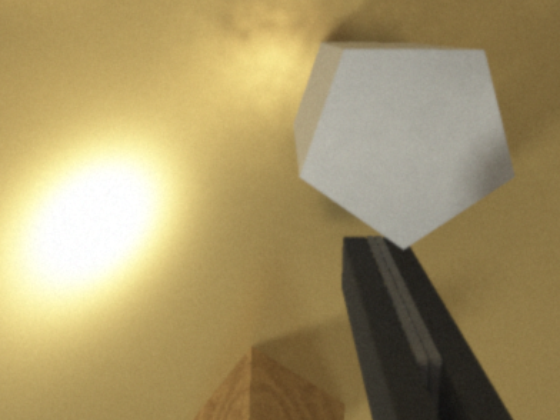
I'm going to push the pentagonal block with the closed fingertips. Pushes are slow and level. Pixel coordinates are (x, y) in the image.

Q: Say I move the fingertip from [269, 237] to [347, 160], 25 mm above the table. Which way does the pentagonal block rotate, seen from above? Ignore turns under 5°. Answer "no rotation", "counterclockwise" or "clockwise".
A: no rotation
